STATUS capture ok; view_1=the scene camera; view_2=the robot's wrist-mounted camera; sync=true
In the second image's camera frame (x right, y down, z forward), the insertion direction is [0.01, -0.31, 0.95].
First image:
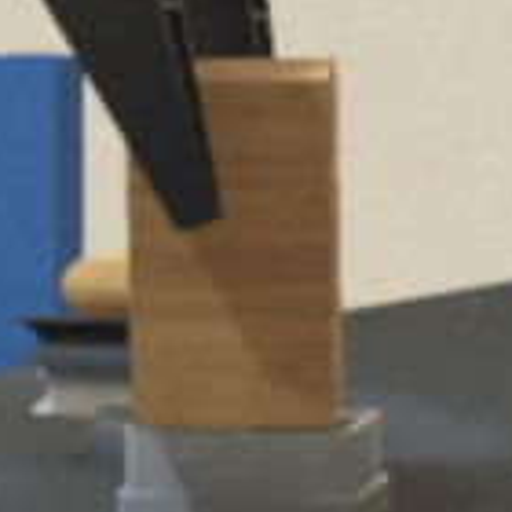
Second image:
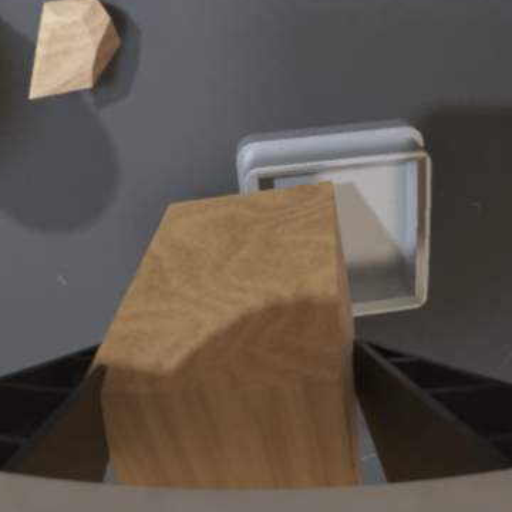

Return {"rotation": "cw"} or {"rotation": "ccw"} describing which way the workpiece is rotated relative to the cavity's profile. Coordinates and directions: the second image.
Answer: {"rotation": "ccw"}

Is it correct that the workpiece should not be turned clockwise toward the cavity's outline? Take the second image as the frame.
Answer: No

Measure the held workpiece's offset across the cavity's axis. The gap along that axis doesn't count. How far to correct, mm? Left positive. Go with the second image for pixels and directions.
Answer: -22 mm

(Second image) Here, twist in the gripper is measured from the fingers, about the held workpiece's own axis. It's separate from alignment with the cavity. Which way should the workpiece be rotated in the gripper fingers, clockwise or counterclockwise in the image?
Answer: Clockwise

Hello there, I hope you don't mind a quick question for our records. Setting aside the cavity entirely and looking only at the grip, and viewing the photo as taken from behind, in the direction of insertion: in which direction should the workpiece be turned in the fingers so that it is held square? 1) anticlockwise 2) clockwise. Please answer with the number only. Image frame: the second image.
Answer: 2
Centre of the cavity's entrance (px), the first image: (255, 417)
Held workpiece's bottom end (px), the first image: (240, 407)
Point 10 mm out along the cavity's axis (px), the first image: (255, 372)
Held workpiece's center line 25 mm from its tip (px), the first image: (238, 293)
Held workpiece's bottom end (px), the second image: (264, 262)
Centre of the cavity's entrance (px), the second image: (343, 244)
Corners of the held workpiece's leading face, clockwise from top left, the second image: (170, 203), (331, 179), (353, 316), (206, 332)
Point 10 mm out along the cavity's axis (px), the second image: (349, 263)
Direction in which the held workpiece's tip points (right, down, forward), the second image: [0.13, -0.32, 0.94]
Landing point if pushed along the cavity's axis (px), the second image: (264, 255)
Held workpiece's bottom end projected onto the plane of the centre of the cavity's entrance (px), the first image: (240, 427)
